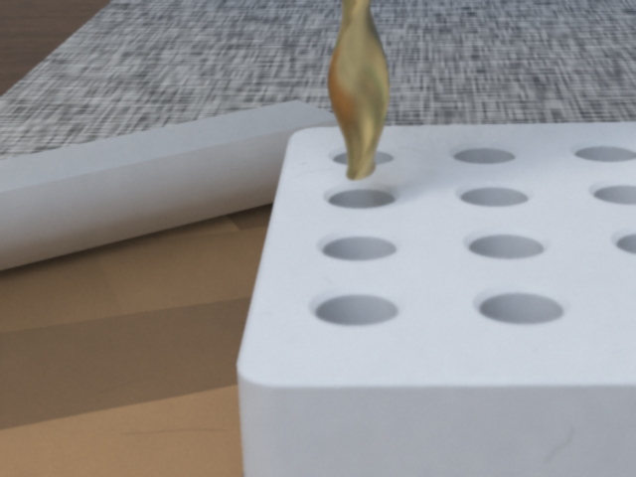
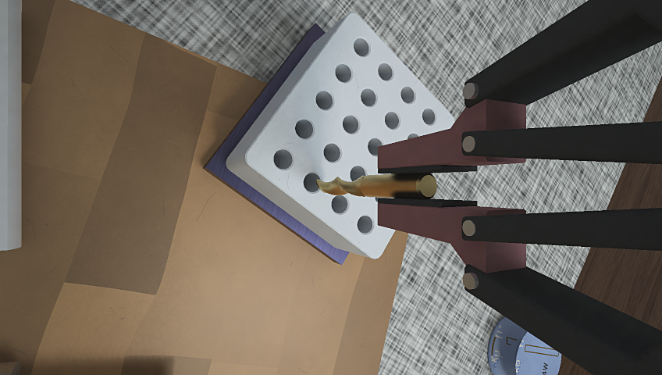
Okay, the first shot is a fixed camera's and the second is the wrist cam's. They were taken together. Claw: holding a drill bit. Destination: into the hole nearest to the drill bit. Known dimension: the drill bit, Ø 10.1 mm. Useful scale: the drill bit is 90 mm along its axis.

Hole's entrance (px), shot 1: [361, 195]
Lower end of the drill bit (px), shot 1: [360, 170]
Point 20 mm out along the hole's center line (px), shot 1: [359, 80]
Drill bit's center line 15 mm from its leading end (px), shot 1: [358, 82]
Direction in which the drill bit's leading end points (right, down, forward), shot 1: [0.04, 0.93, 0.38]
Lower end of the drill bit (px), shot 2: [321, 186]
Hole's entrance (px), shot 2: [312, 182]
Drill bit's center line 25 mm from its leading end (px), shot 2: [342, 186]
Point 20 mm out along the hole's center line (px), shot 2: [328, 181]
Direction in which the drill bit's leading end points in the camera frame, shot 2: [-0.45, 0.00, 0.89]
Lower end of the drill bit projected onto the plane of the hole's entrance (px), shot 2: [317, 186]
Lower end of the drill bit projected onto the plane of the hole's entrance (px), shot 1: [361, 202]
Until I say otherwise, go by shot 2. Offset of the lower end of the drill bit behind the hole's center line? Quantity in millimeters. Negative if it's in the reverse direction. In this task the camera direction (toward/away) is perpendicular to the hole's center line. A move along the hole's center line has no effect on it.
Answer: +3.0
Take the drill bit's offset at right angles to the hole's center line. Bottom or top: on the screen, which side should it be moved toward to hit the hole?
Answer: top
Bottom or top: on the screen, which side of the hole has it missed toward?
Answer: bottom
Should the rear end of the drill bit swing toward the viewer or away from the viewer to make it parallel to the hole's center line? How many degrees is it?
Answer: 0 deg
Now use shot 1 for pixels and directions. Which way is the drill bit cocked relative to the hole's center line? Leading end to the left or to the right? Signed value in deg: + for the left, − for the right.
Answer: 0
